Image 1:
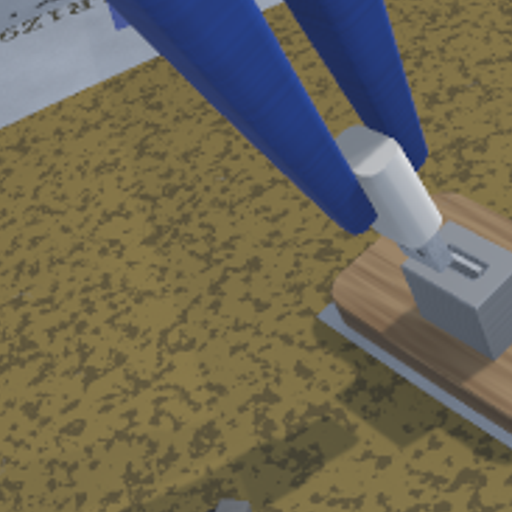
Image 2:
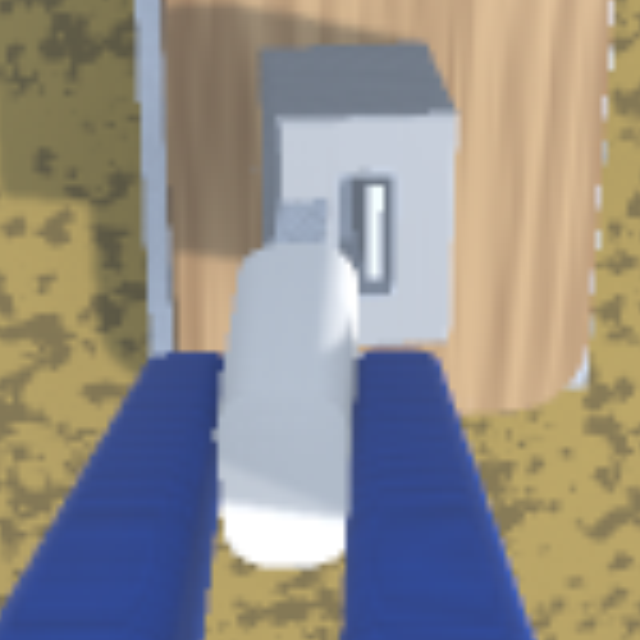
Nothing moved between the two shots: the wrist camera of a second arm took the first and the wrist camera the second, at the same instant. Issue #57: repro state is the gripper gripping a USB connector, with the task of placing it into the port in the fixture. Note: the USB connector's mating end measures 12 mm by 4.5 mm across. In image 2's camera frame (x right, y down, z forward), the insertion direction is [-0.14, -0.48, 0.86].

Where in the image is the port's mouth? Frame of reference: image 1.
(461, 262)

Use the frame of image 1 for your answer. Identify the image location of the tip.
(428, 256)

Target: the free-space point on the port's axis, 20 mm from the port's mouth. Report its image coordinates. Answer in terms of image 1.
(438, 197)

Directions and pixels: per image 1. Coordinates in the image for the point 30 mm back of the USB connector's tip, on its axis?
(373, 168)

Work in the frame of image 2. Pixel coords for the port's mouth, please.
(366, 236)

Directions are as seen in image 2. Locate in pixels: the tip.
(306, 259)

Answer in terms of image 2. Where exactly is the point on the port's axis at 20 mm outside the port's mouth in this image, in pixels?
(397, 342)

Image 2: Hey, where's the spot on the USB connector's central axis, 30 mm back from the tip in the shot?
(288, 441)

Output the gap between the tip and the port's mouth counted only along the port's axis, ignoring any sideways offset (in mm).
7.0 mm

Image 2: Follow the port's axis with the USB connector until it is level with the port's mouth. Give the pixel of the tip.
(298, 225)

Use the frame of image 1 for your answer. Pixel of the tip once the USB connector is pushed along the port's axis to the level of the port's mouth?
(437, 277)

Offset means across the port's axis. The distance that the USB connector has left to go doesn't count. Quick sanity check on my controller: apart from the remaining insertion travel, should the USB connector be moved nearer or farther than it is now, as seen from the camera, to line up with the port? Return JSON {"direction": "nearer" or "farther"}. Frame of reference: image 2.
{"direction": "farther"}

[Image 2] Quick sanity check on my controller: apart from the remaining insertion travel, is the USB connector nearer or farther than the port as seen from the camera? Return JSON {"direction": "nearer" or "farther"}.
{"direction": "nearer"}

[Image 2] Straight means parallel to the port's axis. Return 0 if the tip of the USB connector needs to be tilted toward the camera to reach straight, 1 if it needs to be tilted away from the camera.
0

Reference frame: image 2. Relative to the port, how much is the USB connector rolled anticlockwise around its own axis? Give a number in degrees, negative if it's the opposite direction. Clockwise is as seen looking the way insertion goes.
2

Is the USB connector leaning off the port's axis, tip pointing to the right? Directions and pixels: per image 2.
Yes

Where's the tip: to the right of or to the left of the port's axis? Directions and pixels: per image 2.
Left

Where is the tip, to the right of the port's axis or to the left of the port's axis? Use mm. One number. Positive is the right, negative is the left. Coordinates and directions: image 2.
-5.8
